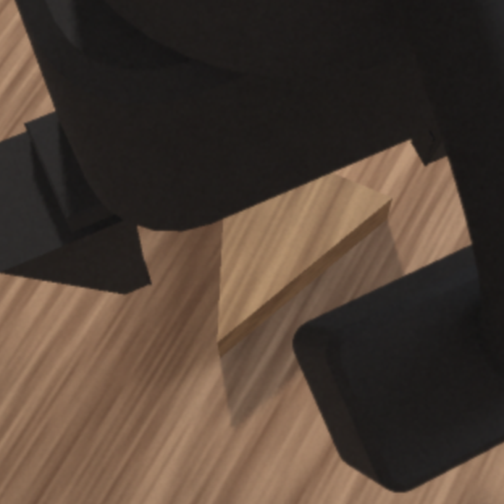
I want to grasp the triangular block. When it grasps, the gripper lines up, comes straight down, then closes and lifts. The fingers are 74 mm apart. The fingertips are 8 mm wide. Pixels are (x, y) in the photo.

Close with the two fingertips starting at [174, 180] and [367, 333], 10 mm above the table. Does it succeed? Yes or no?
Yes
